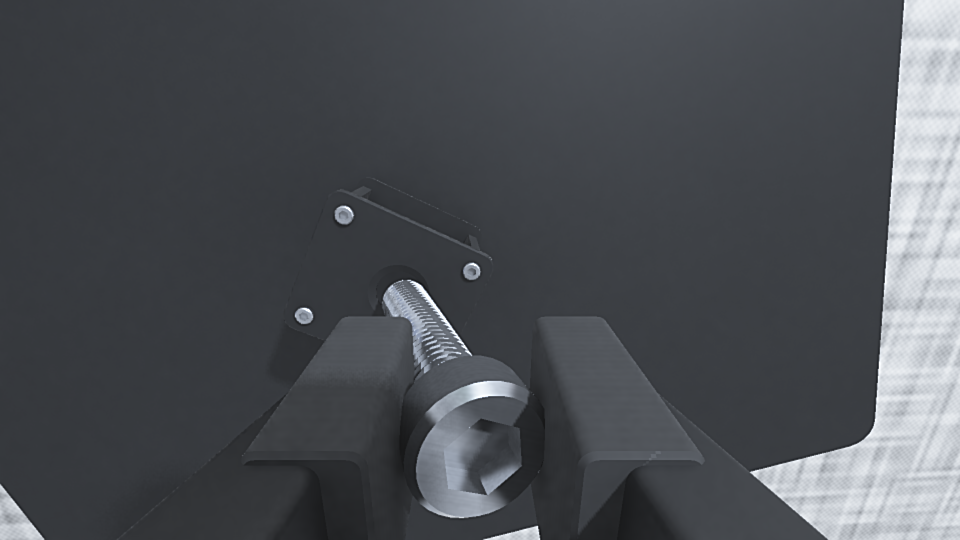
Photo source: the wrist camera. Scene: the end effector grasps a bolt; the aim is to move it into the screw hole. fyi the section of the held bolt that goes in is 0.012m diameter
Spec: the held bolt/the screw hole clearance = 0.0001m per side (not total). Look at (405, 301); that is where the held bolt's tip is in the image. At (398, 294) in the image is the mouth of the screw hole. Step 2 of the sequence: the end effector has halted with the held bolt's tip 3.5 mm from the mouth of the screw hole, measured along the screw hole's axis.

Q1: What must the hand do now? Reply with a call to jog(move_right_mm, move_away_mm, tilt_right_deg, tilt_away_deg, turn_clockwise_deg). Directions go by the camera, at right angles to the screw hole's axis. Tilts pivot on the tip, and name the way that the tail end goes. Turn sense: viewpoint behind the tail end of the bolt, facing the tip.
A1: jog(-2.1, -0.1, -12, 7, 0)
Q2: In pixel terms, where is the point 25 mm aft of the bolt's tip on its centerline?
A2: (423, 338)
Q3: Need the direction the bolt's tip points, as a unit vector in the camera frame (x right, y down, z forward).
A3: [-0.30, -0.23, 0.92]
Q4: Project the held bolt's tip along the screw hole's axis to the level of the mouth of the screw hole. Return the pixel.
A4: (406, 296)
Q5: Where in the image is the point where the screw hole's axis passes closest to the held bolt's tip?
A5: (397, 298)
